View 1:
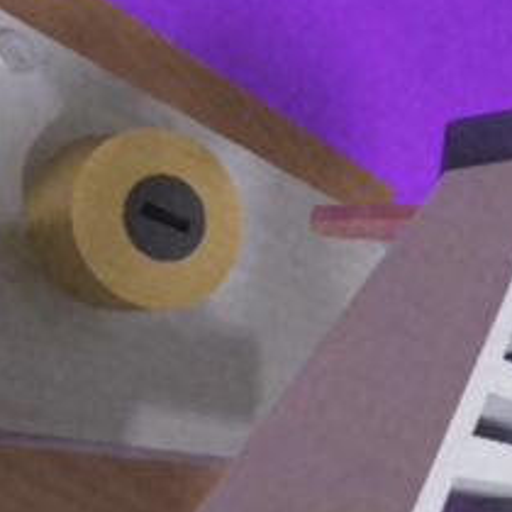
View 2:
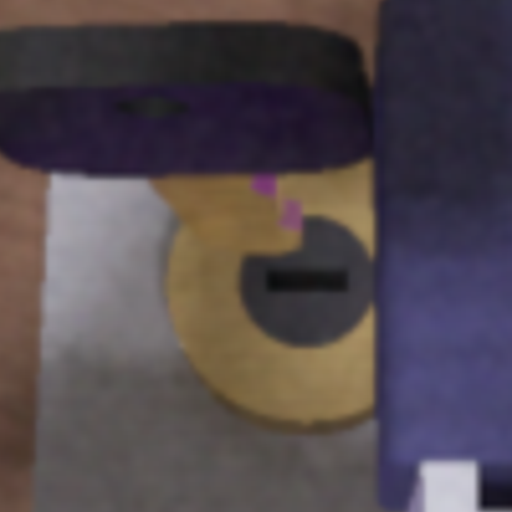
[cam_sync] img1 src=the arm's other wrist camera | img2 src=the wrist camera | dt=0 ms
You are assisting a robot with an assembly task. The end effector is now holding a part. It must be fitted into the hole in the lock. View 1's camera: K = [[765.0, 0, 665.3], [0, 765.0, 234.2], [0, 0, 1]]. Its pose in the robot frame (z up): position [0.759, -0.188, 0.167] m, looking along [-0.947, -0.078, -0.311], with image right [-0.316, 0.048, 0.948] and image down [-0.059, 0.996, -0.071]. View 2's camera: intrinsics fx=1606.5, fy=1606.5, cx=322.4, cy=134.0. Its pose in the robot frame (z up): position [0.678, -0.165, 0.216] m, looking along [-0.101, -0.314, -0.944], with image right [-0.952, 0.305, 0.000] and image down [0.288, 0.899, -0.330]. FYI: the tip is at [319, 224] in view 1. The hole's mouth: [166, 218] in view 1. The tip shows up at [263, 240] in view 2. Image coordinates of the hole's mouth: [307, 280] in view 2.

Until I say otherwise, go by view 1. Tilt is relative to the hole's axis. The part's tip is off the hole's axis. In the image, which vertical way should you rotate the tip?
Down

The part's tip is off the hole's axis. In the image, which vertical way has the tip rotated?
Up

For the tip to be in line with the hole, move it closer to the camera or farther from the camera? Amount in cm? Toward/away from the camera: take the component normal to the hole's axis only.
farther, 0.53 cm

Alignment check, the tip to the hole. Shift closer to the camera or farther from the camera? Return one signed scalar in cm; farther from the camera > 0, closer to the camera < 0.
0.53

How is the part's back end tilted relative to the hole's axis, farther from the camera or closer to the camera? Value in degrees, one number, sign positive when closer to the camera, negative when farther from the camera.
7
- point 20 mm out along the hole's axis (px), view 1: [262, 208]
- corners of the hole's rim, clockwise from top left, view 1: [144, 200], [191, 221], [187, 234], [139, 214]
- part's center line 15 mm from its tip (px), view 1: [400, 223]
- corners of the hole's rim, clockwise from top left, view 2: [265, 269], [348, 269], [349, 292], [265, 292]
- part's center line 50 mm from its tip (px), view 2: [155, 81]
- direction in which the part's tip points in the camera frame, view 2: [0.08, 0.23, 0.97]
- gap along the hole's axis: 3.54 cm
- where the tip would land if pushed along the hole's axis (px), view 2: [275, 331]
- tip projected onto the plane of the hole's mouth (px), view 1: [138, 241]

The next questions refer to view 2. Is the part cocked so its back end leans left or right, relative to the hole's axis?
left

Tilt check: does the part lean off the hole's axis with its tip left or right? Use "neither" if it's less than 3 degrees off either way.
right
